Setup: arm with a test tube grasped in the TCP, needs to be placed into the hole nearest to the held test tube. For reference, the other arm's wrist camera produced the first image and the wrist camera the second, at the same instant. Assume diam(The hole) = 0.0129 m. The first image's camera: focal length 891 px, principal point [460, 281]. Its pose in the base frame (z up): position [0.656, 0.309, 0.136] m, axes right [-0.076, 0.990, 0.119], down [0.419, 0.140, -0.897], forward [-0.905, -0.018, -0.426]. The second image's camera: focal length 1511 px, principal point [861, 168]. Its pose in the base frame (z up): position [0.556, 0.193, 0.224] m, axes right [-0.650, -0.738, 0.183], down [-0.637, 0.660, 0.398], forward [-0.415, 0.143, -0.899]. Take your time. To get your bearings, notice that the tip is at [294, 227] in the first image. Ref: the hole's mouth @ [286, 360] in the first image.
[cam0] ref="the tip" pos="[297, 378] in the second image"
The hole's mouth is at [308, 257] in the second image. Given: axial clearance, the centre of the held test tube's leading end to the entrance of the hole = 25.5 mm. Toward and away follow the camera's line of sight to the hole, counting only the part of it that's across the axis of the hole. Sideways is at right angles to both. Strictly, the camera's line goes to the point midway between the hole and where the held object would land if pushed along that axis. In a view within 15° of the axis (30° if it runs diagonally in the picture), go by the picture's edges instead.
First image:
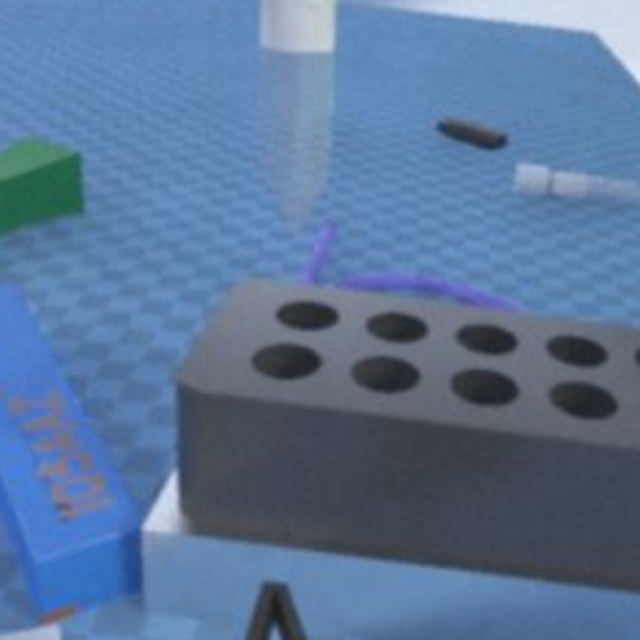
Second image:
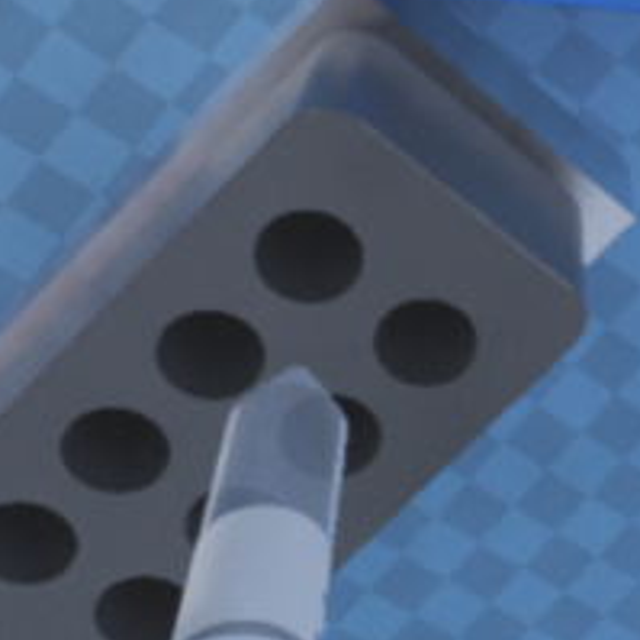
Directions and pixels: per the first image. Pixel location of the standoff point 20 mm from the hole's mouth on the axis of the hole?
[290, 262]
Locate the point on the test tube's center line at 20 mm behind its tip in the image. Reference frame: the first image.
[296, 113]
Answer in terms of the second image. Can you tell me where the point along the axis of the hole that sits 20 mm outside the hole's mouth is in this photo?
[282, 339]
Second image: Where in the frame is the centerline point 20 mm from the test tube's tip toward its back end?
[276, 487]
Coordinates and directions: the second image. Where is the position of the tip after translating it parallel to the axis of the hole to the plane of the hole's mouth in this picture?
[329, 269]
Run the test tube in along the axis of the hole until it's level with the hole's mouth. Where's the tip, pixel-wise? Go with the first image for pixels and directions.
[288, 353]
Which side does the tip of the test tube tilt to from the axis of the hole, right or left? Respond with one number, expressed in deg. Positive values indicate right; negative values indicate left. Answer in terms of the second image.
-3
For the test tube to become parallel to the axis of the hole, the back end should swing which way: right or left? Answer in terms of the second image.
Left
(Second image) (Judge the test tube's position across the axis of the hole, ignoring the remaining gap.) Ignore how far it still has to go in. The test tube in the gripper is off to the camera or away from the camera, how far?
Away from the camera, 1.0 mm.
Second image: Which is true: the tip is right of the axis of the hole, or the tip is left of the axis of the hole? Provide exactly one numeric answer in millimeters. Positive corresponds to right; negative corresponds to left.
+2.7
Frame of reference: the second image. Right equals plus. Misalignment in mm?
2.7 mm
